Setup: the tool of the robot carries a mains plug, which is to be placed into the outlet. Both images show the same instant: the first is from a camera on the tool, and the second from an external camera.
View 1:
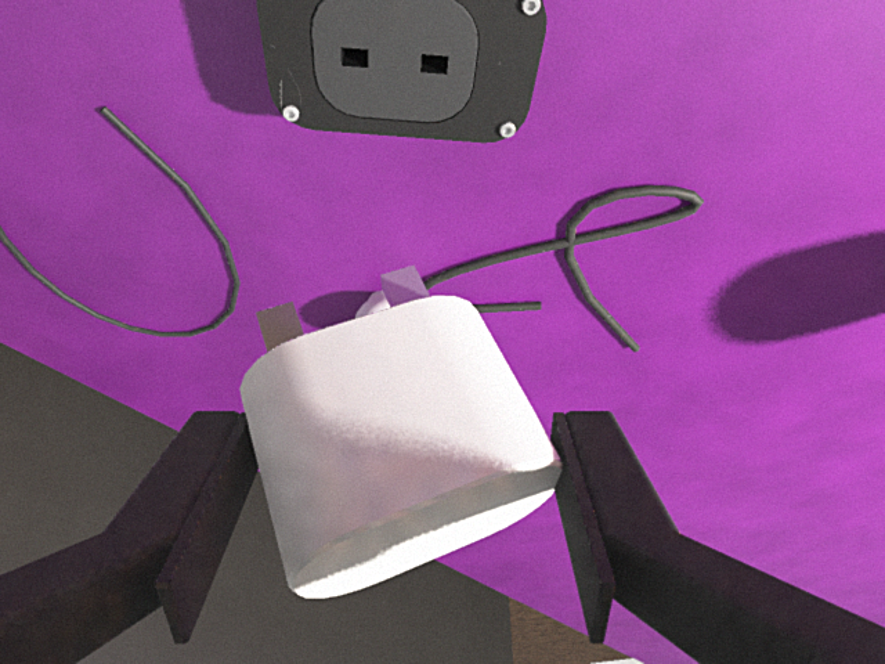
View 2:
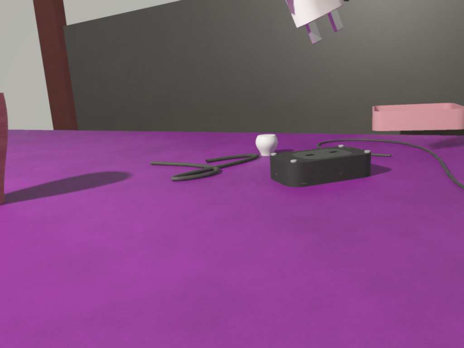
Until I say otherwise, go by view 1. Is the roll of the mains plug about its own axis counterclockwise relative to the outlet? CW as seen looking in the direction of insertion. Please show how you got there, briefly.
Across its tip, its midline runs from [257, 317] to [413, 270]
Matched to the outlet, that would run from [256, 313] to [413, 275]
So it's rolled about 5° counterclockwise
Answer: yes

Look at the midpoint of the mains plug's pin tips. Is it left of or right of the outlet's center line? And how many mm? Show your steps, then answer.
Tip at [338, 293], outlet at [394, 61]
Gap along the axis ≈ 90.3 mm
Pushed straight in, it lands at [375, 50]
Its miss has a component of 20.8 px left
Scale that way ≈ 3.7 px/mm
Offset = 20.8 / 3.7 = 5.6 mm
Answer: left, 5.6 mm

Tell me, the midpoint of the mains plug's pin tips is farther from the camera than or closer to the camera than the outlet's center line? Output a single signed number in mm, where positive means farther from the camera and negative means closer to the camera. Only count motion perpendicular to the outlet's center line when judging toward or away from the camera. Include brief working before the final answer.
View 1: tip at [338, 293], outlet at [394, 61]
View 2: tip at [328, 36], outlet at [321, 153]
Let g be the gap along the axis, d the offset away from view 1's camera, and s the offset to the right in view 1
s ≈ -5.6 mm
In view 1 it looks 38.4 mm out along the axis: 0.44 g + 0.9 d + 0.03 s = 38.4
In view 2 it looks 89.0 mm out along the axis: 0.98 g + 0.16 d - 0.07 s = 89.0
Solving: g = 90.7 mm, d = -1.5 mm
Answer: -1.5

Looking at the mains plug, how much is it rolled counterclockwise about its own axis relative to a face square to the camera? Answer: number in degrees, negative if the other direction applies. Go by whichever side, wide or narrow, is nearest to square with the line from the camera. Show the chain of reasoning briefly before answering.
Across its tip, its midline runs from [257, 317] to [413, 270]
Square to the camera, that would run from [260, 323] to [412, 264]
So it's rolled about 7° clockwise
Answer: -7
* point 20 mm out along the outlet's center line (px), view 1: [390, 99]
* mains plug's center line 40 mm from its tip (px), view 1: [421, 499]
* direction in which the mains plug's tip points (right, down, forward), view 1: [-0.38, -0.75, 0.53]
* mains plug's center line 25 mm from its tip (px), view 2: [316, 3]
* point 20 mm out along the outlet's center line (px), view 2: [321, 128]
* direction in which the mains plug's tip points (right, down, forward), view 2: [0.44, 0.85, 0.28]
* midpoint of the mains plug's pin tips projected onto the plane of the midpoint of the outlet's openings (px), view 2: [329, 153]
